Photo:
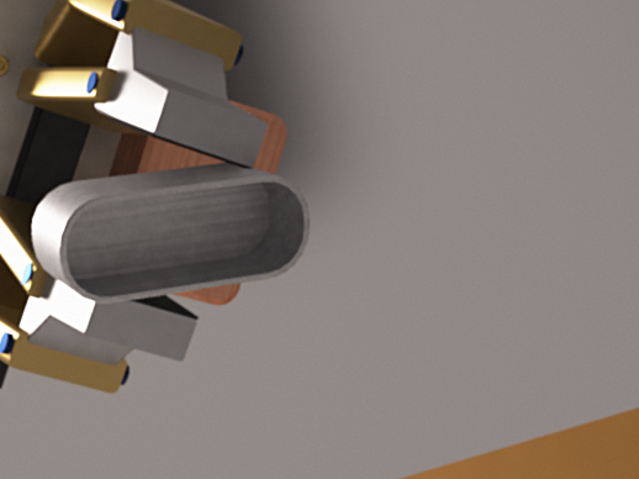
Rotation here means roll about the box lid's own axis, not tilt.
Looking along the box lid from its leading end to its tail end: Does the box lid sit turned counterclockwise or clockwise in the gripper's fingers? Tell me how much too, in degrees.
24° counterclockwise
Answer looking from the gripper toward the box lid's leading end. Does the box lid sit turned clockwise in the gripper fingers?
yes
